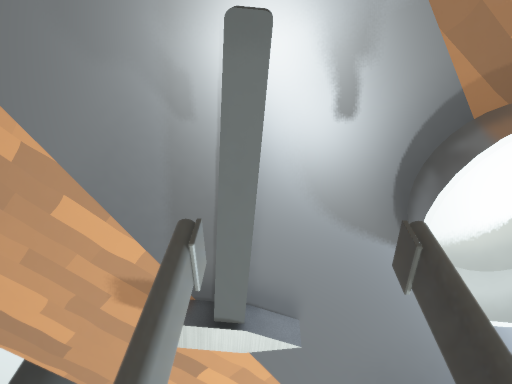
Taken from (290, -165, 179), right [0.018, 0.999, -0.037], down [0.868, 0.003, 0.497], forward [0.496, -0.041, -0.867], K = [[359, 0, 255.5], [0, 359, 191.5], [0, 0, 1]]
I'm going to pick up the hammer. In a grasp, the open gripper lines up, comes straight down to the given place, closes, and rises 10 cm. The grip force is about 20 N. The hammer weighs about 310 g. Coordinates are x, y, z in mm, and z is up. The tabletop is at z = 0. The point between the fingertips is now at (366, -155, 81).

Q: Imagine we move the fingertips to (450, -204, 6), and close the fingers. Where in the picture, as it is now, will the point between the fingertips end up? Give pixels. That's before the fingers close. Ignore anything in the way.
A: (210, 272)

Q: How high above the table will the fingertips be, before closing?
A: 6 mm

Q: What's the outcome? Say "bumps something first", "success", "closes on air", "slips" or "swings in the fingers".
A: success
